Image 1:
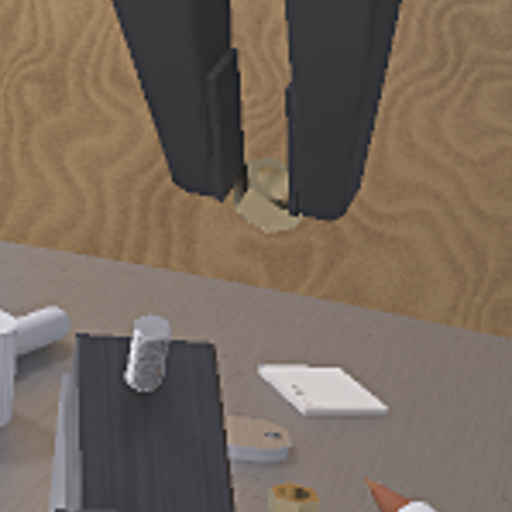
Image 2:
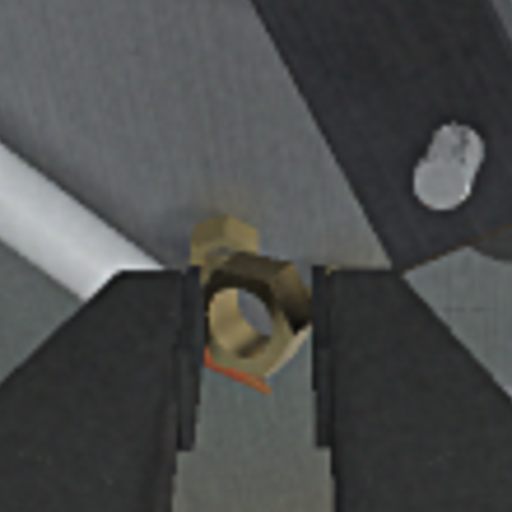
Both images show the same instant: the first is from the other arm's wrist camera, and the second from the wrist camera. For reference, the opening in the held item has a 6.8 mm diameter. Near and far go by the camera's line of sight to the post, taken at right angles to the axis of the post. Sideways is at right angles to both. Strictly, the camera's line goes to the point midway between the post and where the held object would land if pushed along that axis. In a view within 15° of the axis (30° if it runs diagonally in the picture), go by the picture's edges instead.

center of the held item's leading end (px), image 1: (262, 207)
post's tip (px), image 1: (153, 326)
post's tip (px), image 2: (440, 183)
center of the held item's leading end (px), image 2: (267, 302)
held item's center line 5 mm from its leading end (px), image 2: (241, 323)
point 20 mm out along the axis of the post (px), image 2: (409, 251)
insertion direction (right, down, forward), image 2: [0.22, -0.36, 0.91]
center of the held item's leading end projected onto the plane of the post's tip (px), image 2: (327, 205)
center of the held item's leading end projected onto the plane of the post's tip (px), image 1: (229, 344)

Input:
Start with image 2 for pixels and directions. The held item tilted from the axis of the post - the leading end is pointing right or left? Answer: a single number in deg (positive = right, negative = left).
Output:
+14

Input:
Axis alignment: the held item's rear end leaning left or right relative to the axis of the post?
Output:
left

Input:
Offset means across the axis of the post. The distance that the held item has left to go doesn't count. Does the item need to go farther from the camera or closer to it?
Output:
Closer to the camera, by 8 mm.

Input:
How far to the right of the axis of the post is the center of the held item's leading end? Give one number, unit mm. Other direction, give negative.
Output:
-9

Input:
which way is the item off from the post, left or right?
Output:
left

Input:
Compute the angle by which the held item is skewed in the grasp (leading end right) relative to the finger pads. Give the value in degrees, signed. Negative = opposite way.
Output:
+28
